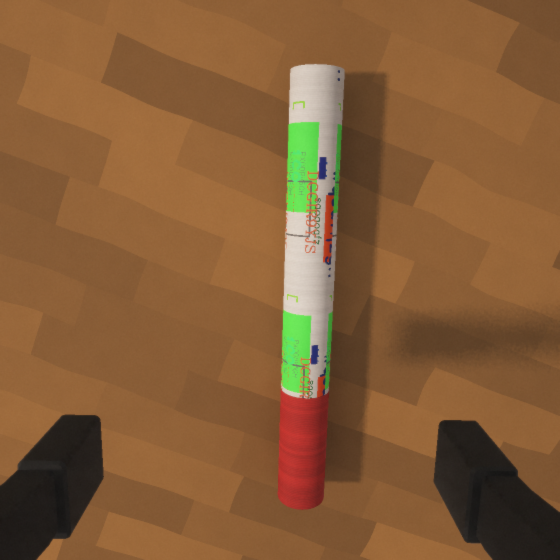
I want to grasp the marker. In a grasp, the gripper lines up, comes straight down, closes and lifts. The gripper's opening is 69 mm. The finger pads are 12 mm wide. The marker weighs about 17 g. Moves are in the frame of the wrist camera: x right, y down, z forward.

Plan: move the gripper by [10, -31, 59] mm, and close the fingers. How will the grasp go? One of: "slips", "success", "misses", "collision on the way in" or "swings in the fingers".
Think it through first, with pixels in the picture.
Open fingertips: [198, 291] and [408, 295]
Their height above the table: 5 mm
Way in: clear.
The fingers overlap it by 11 mm from their tips.
Width at the pads: 15 mm
Once gripped, the pads press on it head-on.
Weight: about 17 g
Center of mass: [308, 302], 2 mm horizontally from the middle of where it's gripped
The pads can hold that.
Answer: success
